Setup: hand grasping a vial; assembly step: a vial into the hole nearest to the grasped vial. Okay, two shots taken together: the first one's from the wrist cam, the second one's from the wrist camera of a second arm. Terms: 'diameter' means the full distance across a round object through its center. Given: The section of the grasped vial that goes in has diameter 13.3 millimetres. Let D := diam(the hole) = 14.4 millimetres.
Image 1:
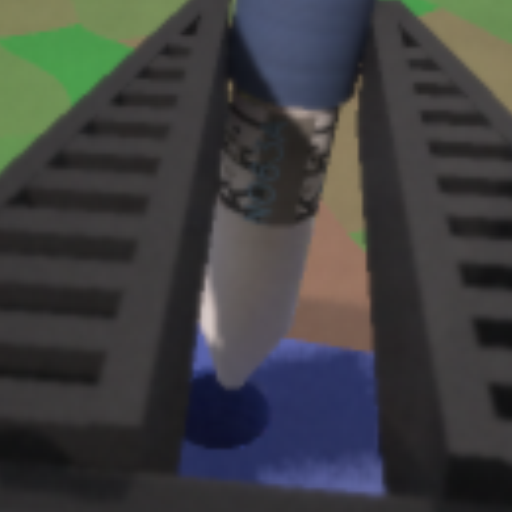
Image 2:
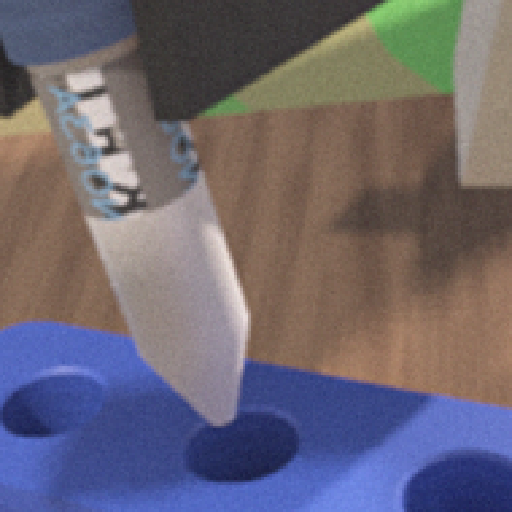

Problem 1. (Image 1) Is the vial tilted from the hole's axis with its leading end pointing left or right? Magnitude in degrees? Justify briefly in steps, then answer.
Leading end at (230, 380)
50 mm back along its center line: (293, 57)
If it were straight, that would be at (242, 53)
The difference has a component of 51.5 px right
At about 8.39 px/mm, that's 51.5 / 8.39 = 6.1 mm
Its top leans asin(6.1 / 50) = 7° that way, so its leading end points left
Final answer: 7° left
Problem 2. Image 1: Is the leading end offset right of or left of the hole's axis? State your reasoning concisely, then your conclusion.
Leading end at (230, 380), hole at (219, 406)
Gap along the axis ≈ 4.3 mm
Pushed straight in, it lands at (230, 404)
Its miss has a component of 10.9 px right
Scale that way ≈ 7.08 px/mm
Offset = 10.9 / 7.08 = 1.5 mm
Final answer: Right
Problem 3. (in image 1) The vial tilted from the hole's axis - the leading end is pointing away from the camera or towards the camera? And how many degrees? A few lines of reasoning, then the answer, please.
If it were straight, the vial would be seen about 48° from end-on
It's seen about 49° from end-on
Its top leans 49 - 48 = 1° away from the camera, so its leading end points towards the camera
Final answer: 1° towards
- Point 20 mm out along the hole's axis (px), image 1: (222, 290)
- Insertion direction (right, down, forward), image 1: [-0.01, 0.92, 0.40]
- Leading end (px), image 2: (222, 416)
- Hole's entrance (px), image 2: (241, 443)
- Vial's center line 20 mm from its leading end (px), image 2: (171, 272)
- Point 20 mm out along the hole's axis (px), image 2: (213, 303)
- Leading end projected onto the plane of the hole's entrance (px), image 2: (228, 444)
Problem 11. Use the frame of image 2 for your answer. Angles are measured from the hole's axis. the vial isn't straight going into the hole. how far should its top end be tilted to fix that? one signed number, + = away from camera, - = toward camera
-3°
